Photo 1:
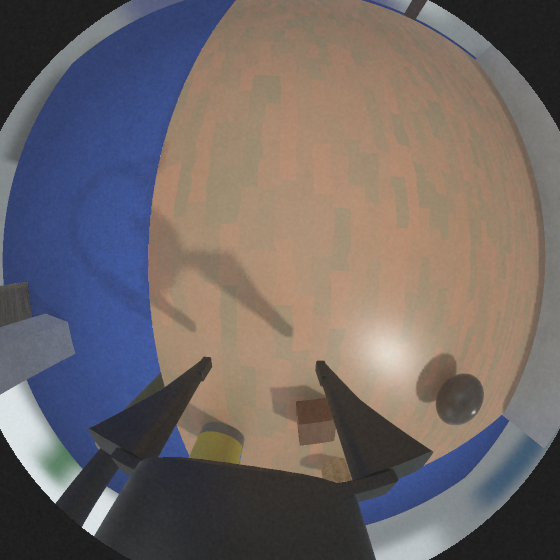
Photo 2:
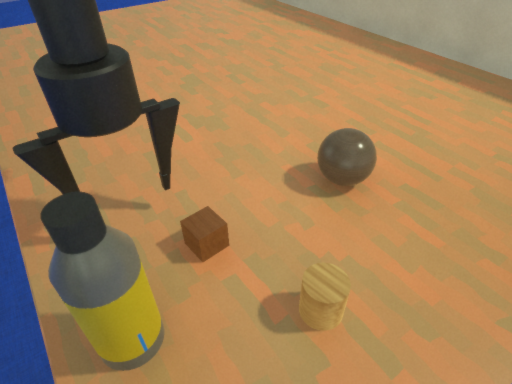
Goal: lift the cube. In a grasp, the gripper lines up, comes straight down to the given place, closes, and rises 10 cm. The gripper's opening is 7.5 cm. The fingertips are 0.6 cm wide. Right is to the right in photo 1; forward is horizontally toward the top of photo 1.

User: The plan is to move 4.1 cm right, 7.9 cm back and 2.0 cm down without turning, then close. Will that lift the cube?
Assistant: Yes.
